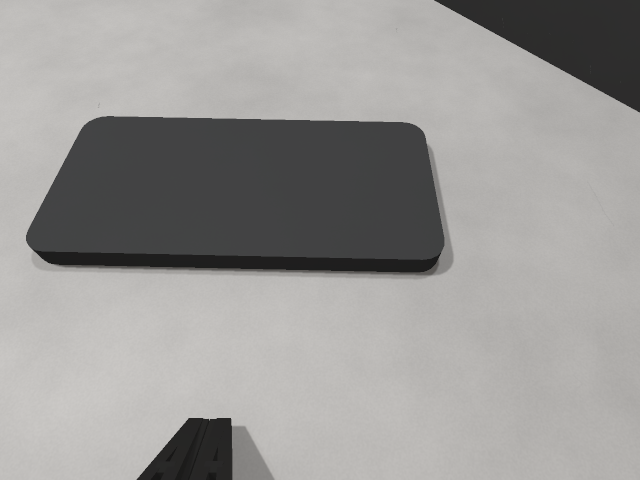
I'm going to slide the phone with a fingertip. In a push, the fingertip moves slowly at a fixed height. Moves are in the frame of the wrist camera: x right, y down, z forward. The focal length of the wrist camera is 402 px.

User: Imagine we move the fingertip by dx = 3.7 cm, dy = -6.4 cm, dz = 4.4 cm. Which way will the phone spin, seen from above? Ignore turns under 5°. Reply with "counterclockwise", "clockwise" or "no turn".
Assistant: counterclockwise

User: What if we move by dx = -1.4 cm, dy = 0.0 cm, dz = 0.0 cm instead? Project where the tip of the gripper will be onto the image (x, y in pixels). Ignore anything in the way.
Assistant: (164, 423)

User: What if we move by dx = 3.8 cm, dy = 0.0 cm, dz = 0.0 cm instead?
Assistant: (340, 423)
